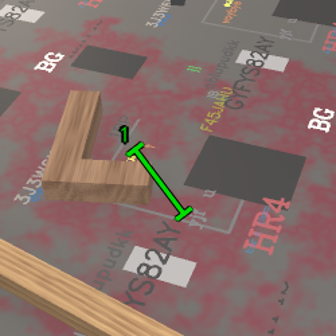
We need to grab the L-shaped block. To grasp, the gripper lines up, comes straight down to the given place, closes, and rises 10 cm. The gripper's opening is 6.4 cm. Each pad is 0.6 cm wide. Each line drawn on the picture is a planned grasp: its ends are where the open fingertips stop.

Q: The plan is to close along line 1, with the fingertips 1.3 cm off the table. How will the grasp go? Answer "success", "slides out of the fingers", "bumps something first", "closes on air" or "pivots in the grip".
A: slides out of the fingers
